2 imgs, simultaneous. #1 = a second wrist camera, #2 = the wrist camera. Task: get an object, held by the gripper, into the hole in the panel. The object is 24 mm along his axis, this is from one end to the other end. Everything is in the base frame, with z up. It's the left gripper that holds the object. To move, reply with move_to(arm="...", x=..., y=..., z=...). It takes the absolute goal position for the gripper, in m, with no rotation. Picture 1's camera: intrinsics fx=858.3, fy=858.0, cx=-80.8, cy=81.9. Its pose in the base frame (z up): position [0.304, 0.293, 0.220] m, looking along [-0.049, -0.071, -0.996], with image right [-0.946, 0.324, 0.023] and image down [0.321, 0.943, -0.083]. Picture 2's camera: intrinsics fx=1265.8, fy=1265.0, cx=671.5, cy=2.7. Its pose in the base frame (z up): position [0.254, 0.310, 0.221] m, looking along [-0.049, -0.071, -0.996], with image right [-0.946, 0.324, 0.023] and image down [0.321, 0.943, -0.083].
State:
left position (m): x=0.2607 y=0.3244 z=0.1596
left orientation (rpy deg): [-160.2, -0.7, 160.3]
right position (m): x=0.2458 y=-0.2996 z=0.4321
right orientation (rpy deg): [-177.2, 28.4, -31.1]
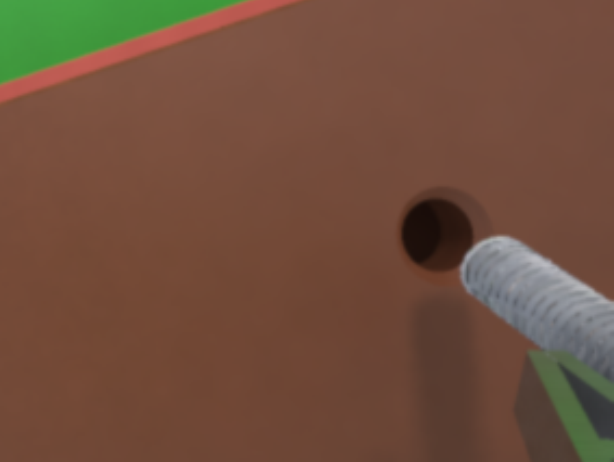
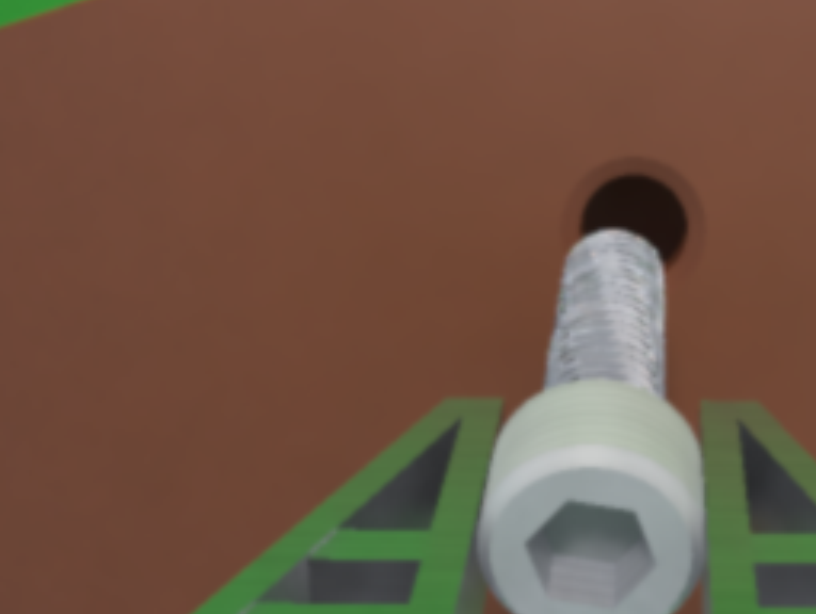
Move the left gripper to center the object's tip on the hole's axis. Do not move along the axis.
move_to(arm="left", x=0.2591, y=0.3231, z=0.1596)
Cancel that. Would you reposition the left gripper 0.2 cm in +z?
move_to(arm="left", x=0.2607, y=0.3244, z=0.1616)
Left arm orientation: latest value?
[-160.2, -0.7, 160.3]
